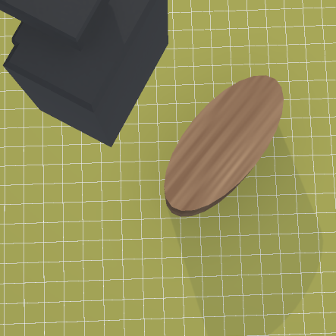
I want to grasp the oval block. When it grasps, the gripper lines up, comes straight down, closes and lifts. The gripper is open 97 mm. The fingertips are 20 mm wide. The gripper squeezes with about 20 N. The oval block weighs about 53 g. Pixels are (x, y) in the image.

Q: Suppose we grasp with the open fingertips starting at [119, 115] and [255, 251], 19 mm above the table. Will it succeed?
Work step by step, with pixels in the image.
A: Way in: clear.
The fingers overlap it by 20 mm from their tips.
Width at the pads: 33 mm
Once gripped, the pads press on it about 10° from head-on.
Weight: about 53 g
Center of mass: [221, 148], 25 mm horizontally from the middle of where it's gripped
The pads can hold that.
Answer: Yes.
